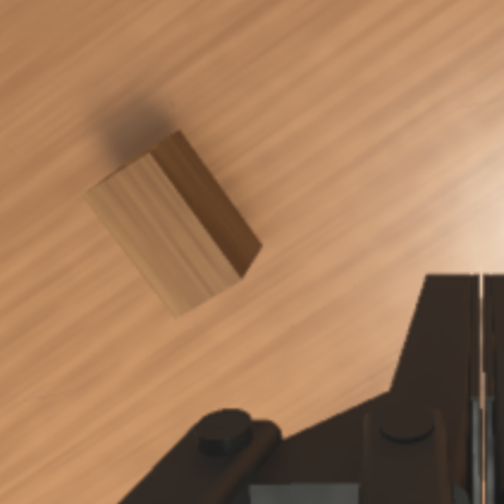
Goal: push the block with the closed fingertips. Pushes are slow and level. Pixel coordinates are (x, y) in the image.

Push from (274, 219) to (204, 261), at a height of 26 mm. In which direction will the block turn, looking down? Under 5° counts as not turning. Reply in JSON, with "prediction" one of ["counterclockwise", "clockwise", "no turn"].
{"prediction": "clockwise"}
